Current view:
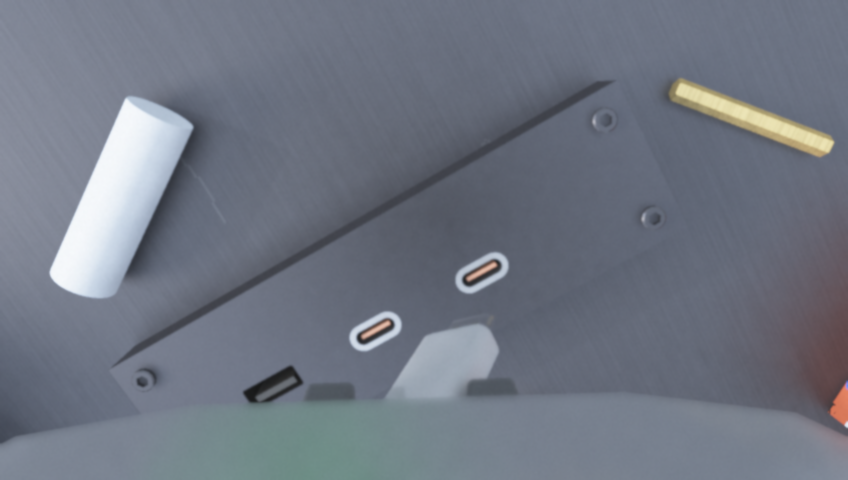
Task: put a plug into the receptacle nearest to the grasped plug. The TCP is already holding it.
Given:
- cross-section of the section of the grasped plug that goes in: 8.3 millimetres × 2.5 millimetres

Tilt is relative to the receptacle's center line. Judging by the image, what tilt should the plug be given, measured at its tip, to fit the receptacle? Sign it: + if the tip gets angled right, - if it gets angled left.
-25.3°
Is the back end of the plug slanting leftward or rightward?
It slants leftward.
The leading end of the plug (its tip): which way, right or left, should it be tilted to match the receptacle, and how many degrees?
Left, 25.3°
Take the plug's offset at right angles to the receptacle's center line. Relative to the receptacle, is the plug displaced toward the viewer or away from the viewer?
Away from the viewer
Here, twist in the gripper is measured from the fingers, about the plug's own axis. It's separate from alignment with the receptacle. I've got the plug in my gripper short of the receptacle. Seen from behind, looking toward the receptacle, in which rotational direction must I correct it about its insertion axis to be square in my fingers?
Clockwise
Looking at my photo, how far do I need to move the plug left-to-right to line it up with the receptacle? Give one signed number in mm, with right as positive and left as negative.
+4.3 mm
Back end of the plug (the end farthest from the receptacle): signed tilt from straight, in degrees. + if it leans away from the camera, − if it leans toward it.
5.9°
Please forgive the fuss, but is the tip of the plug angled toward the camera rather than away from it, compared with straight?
Yes
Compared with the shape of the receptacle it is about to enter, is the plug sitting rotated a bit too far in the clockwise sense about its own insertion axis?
Yes
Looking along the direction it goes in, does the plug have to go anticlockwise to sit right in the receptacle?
Yes
